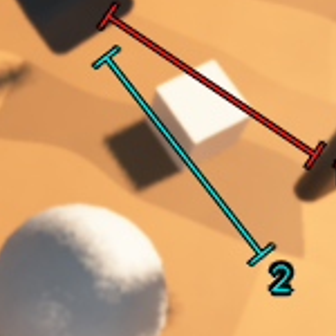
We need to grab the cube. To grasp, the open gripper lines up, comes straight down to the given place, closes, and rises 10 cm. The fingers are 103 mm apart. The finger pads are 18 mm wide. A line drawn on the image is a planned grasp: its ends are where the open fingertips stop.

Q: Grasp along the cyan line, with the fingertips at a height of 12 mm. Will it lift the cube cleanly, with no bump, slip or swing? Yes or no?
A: Yes
